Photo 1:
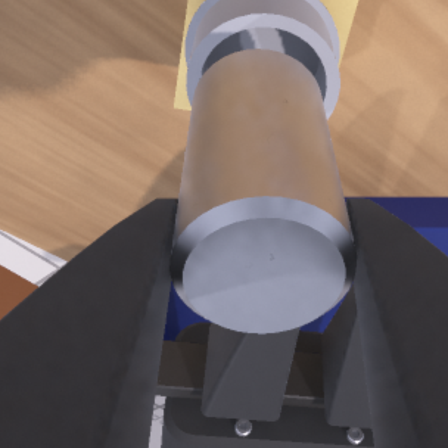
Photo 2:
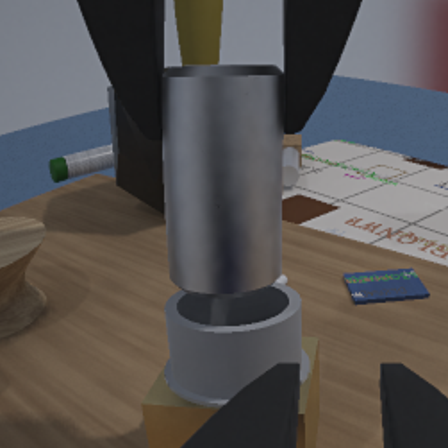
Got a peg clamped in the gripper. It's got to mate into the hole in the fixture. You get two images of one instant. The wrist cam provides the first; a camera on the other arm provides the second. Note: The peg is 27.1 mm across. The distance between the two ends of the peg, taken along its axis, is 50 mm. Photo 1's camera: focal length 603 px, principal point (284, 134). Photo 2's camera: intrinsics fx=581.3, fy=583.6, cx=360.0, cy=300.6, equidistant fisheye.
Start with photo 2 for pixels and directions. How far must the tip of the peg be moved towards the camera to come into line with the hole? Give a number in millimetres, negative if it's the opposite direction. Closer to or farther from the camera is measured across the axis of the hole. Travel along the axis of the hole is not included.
-0.6
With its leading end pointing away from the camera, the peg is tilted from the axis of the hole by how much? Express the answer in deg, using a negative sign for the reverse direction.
+1
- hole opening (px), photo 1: (263, 86)
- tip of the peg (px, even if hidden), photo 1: (257, 103)
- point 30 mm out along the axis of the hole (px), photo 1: (265, 164)
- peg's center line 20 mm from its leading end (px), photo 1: (259, 158)
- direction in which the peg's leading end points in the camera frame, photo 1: [-0.06, -0.54, 0.84]
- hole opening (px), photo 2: (232, 302)
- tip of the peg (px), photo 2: (225, 279)
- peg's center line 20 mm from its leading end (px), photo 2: (223, 197)
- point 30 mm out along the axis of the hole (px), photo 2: (227, 180)
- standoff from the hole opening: 6.2 mm
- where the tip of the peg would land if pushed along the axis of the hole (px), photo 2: (227, 303)
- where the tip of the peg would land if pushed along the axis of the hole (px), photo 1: (257, 89)
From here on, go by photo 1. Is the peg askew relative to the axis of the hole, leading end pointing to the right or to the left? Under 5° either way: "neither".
neither
